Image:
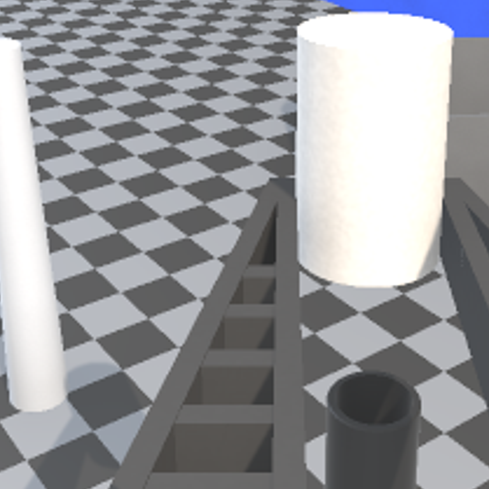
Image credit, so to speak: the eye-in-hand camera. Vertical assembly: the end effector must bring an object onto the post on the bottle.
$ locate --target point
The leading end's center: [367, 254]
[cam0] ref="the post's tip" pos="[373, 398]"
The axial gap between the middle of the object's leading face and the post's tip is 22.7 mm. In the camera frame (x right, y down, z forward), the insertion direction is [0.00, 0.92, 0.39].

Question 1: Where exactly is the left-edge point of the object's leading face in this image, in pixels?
[296, 250]
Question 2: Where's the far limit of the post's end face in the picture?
[374, 369]
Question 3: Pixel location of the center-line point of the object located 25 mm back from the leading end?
[373, 48]
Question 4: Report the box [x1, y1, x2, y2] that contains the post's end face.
[326, 369, 421, 430]
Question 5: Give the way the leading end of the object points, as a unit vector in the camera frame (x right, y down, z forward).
[0.00, 0.94, 0.34]
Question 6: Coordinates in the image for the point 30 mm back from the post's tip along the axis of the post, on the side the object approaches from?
[383, 191]
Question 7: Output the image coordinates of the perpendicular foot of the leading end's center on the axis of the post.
[380, 245]
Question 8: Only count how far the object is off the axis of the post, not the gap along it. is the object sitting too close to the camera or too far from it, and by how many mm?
too close to the camera, 2.3 mm
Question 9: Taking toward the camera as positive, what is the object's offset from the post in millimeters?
2.3 mm
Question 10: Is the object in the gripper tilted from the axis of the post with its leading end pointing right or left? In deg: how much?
0 degrees
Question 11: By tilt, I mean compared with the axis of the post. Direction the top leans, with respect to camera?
Away from the camera.
